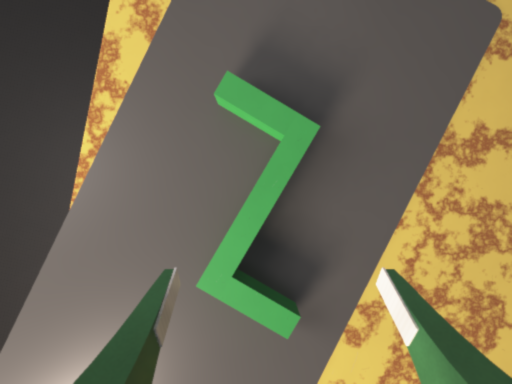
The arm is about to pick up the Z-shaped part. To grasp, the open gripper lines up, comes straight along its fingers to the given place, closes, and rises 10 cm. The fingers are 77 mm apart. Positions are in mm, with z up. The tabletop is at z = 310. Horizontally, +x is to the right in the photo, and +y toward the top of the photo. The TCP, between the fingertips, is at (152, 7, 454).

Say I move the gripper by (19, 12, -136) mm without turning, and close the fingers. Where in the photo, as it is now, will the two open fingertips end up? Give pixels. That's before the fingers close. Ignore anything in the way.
(243, 210) and (326, 210)

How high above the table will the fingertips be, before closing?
8 mm

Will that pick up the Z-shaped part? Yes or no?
No

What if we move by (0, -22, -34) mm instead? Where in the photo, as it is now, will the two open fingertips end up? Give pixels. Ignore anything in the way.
(198, 294) and (346, 294)

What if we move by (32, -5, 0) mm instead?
(263, 288) and (461, 287)

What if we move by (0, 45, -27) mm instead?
(194, 164) and (352, 164)

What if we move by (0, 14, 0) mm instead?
(178, 239) and (379, 239)
